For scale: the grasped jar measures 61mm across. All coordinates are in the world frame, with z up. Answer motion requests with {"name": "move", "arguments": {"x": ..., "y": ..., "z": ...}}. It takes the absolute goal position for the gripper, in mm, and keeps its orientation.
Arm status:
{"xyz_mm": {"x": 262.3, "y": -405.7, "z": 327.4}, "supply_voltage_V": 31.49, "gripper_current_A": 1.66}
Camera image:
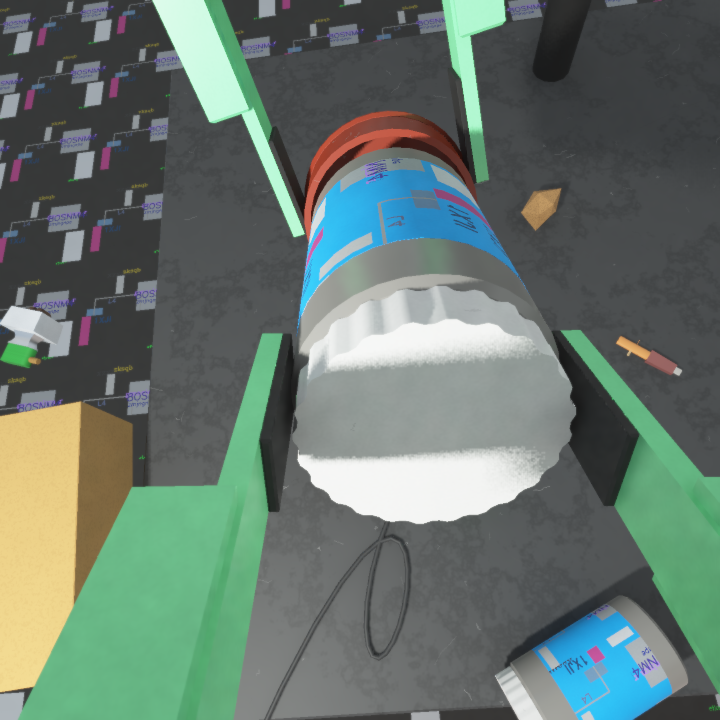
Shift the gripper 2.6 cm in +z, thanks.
{"name": "move", "arguments": {"x": 262.3, "y": -405.7, "z": 353.4}}
